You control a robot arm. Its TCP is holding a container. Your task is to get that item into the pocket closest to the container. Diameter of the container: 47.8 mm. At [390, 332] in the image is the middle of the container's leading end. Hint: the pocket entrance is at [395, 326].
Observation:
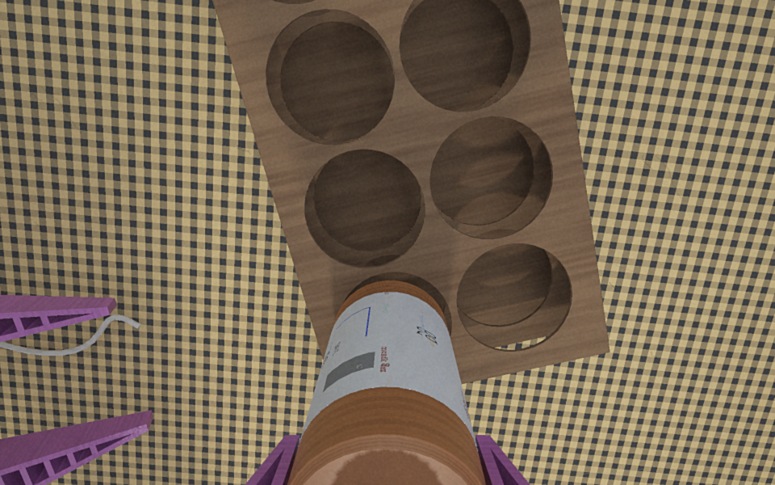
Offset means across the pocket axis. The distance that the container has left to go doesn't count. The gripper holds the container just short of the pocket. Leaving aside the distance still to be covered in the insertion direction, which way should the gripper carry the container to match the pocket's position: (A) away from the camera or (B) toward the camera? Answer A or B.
B

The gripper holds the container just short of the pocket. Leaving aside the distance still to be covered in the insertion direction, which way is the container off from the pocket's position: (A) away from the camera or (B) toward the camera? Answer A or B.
A

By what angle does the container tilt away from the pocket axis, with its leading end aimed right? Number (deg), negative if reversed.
+1
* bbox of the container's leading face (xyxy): [339, 283, 441, 378]
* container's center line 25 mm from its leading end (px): [389, 360]
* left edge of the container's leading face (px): [339, 332]
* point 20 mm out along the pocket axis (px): [395, 347]
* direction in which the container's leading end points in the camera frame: [0.01, -0.25, 0.97]
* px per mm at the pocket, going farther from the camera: 2.2
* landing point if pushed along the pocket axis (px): [390, 328]
